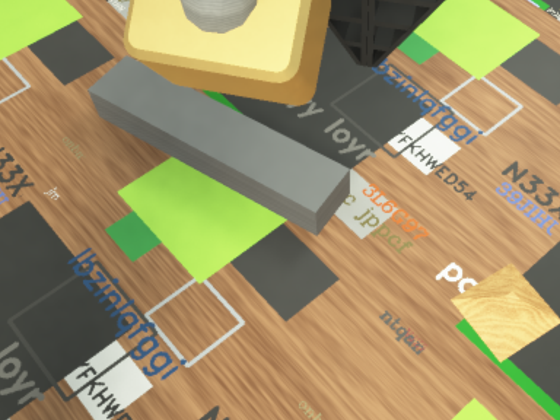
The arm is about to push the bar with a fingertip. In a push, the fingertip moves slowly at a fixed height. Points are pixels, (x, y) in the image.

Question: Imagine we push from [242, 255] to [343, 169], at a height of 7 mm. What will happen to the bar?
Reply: It slides, and turns counterclockwise by about 25° (seen from above).
